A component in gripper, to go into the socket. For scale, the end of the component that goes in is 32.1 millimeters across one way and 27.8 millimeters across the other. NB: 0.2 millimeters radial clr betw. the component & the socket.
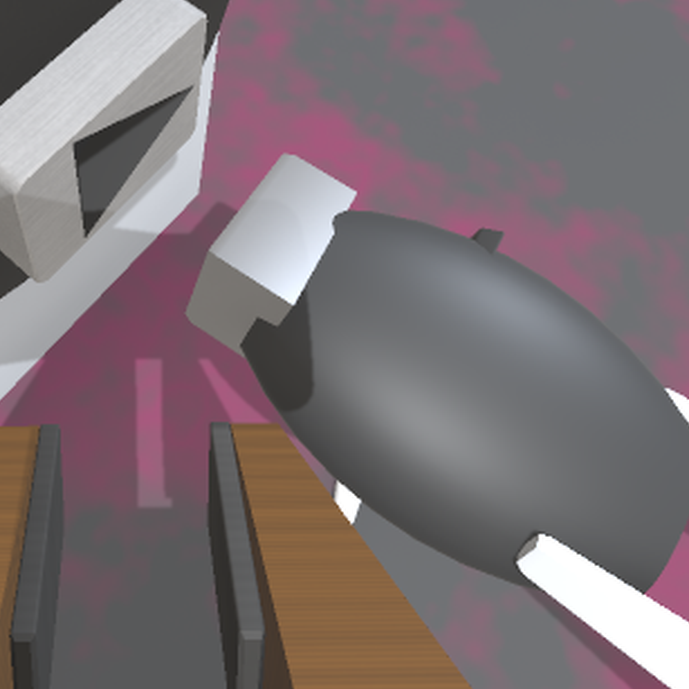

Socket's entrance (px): [119, 156]
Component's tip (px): [226, 238]
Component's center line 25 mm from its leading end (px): [372, 331]
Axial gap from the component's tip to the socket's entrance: 21.7 mm
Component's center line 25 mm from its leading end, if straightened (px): [363, 346]
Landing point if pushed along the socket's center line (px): [120, 156]
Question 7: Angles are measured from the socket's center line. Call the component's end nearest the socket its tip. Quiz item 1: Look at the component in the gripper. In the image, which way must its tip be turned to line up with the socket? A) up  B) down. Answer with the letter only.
A
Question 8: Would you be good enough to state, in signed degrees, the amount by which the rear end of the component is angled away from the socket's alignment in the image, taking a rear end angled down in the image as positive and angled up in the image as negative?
-6°
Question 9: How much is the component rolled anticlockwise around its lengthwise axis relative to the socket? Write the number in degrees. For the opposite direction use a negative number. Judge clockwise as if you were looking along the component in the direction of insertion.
1
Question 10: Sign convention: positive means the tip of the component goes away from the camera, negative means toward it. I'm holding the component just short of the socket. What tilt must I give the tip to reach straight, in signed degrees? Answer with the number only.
7
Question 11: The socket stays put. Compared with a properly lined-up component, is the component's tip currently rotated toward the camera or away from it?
The tip is rotated 7° toward the camera.
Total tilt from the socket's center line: 9°
